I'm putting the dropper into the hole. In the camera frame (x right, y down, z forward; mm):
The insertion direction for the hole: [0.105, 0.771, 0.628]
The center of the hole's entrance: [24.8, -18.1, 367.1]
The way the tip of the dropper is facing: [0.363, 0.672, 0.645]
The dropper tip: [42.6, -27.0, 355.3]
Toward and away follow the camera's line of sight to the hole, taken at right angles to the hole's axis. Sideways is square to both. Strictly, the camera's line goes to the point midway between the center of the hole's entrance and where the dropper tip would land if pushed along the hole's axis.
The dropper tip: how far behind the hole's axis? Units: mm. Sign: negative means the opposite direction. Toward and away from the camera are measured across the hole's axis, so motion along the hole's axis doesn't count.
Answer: -2.7

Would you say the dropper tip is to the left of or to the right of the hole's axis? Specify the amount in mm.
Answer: right, 19.3 mm

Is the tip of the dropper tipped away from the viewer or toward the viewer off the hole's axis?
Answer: away

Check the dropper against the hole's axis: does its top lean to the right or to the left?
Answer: left
